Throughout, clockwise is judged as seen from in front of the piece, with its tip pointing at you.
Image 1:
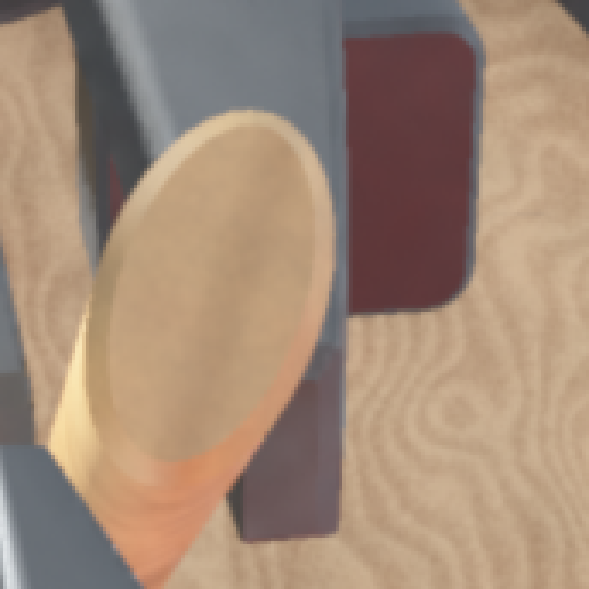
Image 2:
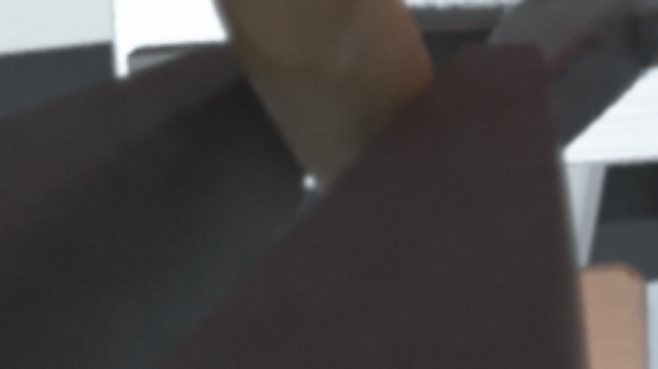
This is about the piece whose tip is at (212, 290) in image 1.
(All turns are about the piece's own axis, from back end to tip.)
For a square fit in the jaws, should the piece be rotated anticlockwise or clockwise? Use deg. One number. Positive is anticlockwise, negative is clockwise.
25
